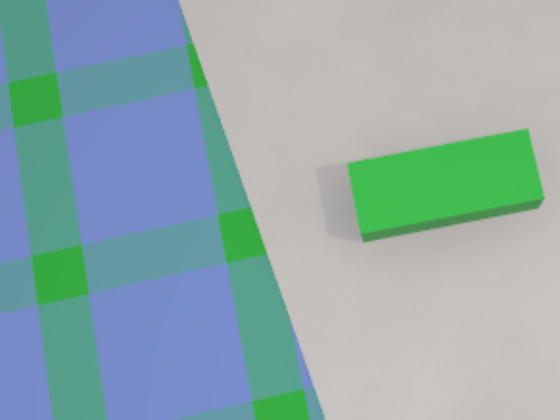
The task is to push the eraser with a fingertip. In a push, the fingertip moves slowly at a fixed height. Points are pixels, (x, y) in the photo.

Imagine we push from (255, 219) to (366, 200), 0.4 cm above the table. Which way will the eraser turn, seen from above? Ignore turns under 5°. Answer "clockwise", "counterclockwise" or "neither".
neither
